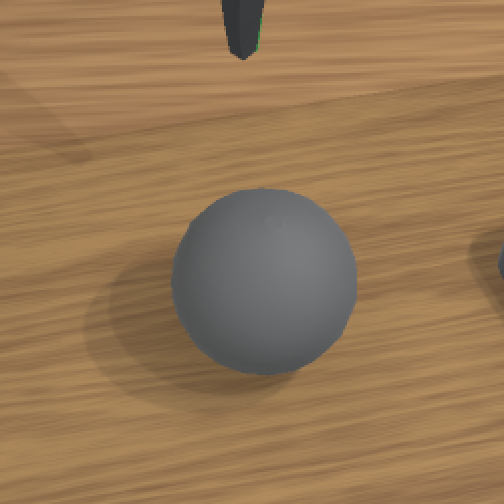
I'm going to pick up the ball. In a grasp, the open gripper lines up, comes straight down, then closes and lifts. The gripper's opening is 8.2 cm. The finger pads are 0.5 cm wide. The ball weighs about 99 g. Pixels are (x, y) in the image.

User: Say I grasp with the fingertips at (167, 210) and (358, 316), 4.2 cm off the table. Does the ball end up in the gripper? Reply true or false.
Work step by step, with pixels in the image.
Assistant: Way in: clear.
The fingers overlap it by 2.6 cm from their tips.
Width at the pads: 6.5 cm
Once gripped, the pads press on it about 10° from head-on.
Weight: about 99 g
Center of mass: (264, 281), 0.1 cm horizontally from the middle of where it's gripped
The pads can hold that.
Answer: true
